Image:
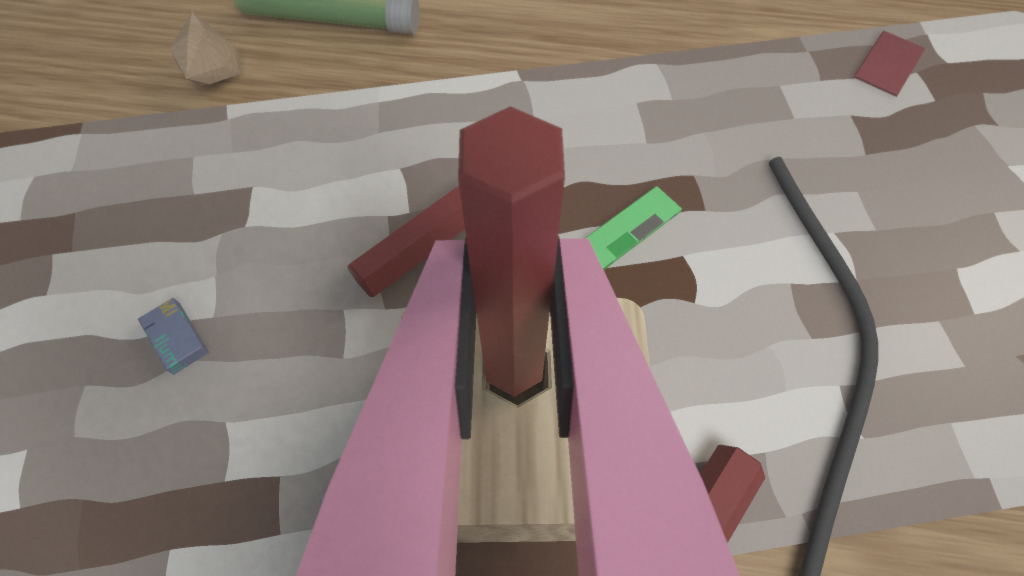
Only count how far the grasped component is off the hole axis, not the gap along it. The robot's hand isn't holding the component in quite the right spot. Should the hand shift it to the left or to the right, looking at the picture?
It should shift it to the right.
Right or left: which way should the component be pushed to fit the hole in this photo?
It should be pushed to the right.
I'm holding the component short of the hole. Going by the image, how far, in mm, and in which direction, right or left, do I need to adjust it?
0.9 mm, right
